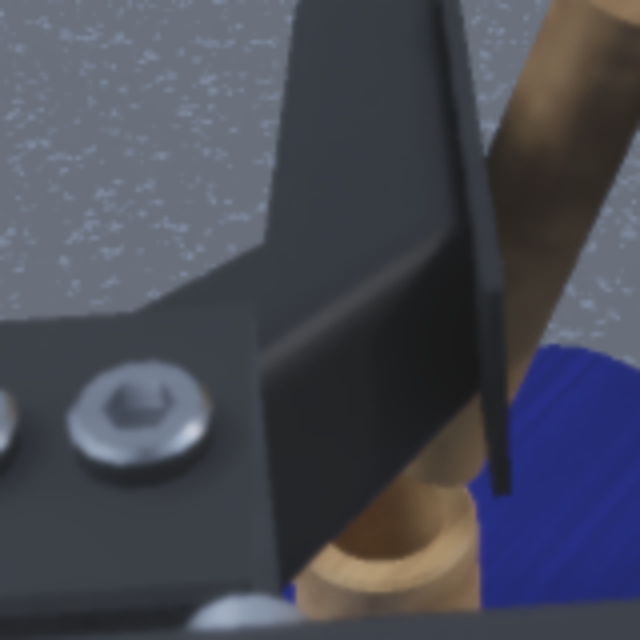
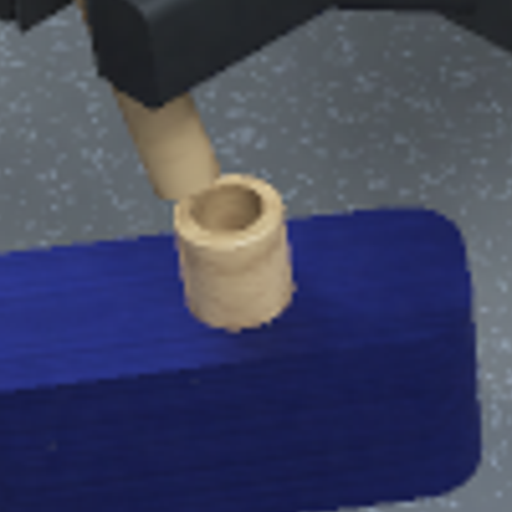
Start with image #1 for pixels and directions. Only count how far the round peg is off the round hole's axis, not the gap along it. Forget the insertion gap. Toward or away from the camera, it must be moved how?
Toward the camera
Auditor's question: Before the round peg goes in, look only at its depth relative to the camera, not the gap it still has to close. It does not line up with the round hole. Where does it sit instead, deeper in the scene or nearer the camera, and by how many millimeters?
Deeper in the scene, 2 mm
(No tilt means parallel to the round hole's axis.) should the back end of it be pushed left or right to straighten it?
left
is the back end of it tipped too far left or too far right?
right
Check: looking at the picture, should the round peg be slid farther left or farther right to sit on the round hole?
Farther left
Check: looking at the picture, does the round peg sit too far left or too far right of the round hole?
Too far right
